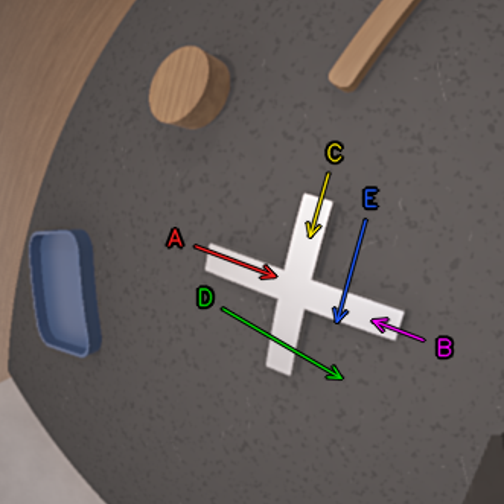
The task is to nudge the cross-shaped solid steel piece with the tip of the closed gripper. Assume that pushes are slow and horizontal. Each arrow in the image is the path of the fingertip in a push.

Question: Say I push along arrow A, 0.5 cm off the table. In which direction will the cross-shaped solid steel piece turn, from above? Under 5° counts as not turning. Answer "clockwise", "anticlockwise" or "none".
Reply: none
